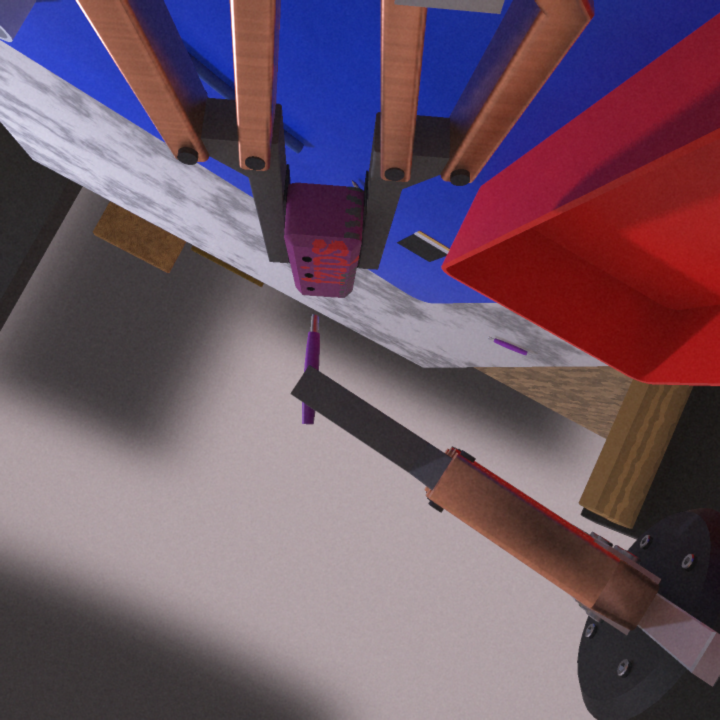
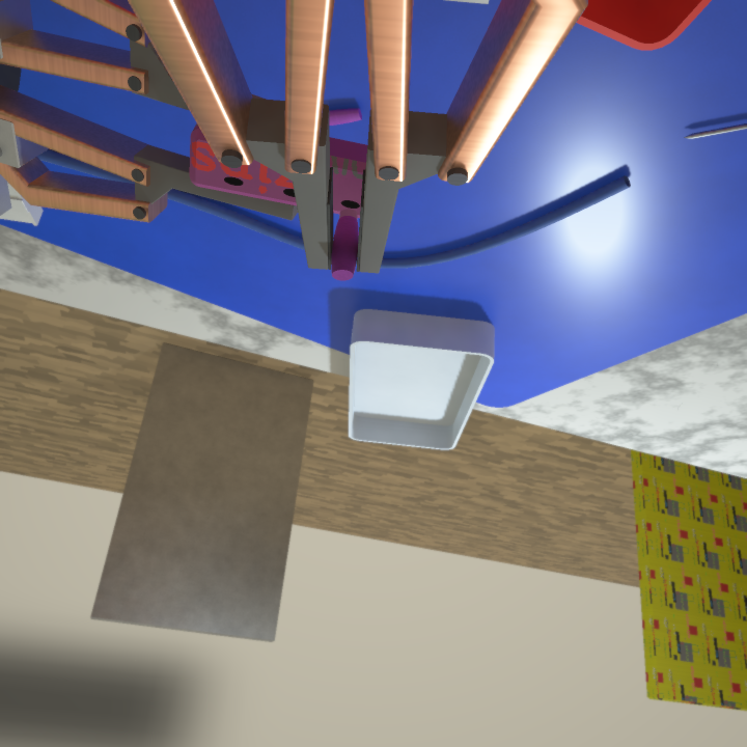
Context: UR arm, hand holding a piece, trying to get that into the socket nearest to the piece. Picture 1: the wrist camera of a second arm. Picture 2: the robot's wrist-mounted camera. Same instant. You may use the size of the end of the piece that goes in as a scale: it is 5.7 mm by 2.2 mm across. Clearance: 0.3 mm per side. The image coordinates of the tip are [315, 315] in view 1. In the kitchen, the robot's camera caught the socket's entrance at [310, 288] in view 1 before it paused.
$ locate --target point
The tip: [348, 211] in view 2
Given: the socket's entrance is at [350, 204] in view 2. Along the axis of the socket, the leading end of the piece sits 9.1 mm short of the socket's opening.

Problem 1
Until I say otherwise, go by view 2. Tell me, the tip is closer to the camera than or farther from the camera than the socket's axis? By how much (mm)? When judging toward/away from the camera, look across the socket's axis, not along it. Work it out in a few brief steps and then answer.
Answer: View 2: tip at [348, 211], socket at [350, 204]
View 1: tip at [315, 315], socket at [310, 288]
Let g be the gap along the axis, d the offset away from view 2's camera, and s the offset to the right in view 2
s ≈ -0.3 mm
In view 2 it looks 2.3 mm out along the axis: 0.48 g + 0.88 d = 2.3
In view 1 it looks 8.8 mm out along the axis: 0.98 g + 0.03 d + 0.2 s = 8.8
Solving: g = 9.1 mm, d = -2.4 mm
Final answer: closer, 2.4 mm
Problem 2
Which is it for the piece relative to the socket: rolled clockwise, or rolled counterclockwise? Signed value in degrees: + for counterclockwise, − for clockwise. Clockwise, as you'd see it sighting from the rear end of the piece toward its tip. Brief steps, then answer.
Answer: Across its tip, its midline runs from [341, 211] to [356, 211]
Matched to the socket, that would run from [341, 210] to [356, 213]
So it's rolled about 12° counterclockwise
Final answer: 12
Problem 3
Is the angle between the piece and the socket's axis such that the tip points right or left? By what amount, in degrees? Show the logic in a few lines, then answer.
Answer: Tip at [348, 211]
30 mm back along its center line: [343, 263]
If it were straight, that would be at [343, 263]
The difference has a component of 0.0 px right
At about 3.48 px/mm, that's 0.0 / 3.48 = 0.0 mm
Its rear end leans asin(0.0 / 30) = 0° that way
Final answer: 0°
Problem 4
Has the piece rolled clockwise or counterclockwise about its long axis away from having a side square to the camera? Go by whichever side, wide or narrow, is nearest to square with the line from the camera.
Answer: counterclockwise
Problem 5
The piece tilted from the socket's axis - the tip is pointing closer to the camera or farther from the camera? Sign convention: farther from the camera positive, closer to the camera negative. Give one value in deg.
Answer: 0
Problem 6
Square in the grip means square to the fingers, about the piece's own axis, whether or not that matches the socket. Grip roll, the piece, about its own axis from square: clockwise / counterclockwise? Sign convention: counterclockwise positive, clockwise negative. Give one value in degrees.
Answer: 4
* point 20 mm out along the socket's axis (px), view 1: [306, 348]
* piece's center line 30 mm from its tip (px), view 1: [309, 406]
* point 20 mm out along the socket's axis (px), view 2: [347, 235]
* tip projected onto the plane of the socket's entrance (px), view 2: [350, 198]
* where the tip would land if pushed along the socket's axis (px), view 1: [317, 289]
